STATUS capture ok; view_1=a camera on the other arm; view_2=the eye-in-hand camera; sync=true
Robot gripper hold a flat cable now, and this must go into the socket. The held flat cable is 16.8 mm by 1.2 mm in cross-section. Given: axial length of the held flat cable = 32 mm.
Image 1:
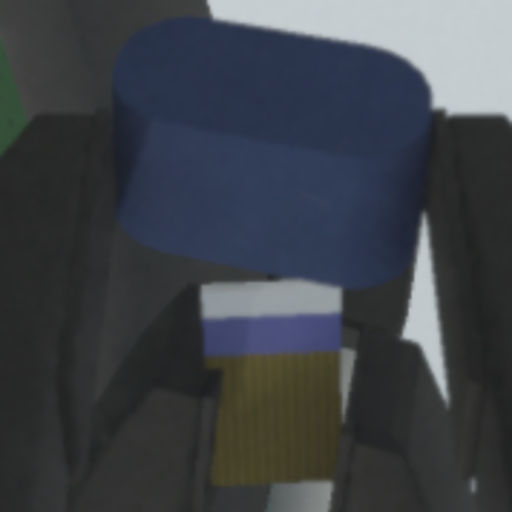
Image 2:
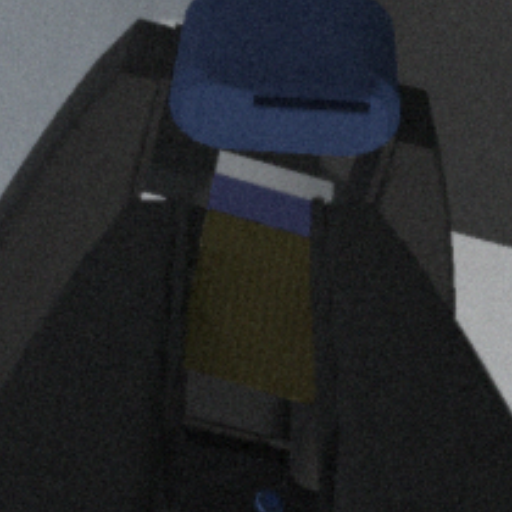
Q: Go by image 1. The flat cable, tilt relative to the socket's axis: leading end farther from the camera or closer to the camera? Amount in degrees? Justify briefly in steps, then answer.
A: Leading end at [270, 285]
30 mm back along its center line: [277, 469]
If it were straight, that would be at [262, 465]
The difference has a component of 3.5 px closer to the camera
At about 7.4 px/mm, that's 3.5 / 7.4 = 0.5 mm
Its back end leans asin(0.5 / 30) = 1° that way, so its leading end points farther from the camera
Answer: Farther, 1 degree

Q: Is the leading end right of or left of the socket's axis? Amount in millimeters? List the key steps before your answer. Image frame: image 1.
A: Leading end at [270, 285], socket at [236, 194]
Gap along the axis ≈ 11.9 mm
Pushed straight in, it lands at [274, 207]
Its miss has a component of 38.7 px right
Scale that way ≈ 8.44 px/mm
Offset = 38.7 / 8.44 = 4.6 mm
Answer: Right, 4.6 mm

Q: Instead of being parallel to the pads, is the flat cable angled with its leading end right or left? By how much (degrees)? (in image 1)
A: Left, 7 degrees

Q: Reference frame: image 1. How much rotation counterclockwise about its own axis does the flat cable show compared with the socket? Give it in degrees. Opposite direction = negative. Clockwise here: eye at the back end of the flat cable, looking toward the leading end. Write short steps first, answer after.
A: Across its leading end, its midline runs from [201, 288] to [340, 282]
Matched to the socket, that would run from [204, 274] to [339, 296]
So it's rolled about 14° clockwise
Answer: -14

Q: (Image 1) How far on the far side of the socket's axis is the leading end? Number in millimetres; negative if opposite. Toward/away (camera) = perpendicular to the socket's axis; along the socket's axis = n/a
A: -1.8

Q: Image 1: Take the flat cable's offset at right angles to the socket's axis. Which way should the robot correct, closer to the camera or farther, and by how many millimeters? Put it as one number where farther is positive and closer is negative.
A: +1.8 mm

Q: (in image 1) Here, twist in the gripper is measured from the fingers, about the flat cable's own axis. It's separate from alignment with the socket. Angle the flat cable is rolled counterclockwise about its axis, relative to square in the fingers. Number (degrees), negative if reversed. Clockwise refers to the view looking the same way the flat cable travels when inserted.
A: -14

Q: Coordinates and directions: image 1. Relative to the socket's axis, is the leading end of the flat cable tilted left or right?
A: Left
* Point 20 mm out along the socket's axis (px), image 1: [231, 322]
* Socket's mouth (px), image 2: [311, 105]
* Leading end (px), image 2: [275, 169]
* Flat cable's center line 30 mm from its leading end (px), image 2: [247, 367]
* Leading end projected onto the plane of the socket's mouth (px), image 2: [279, 107]
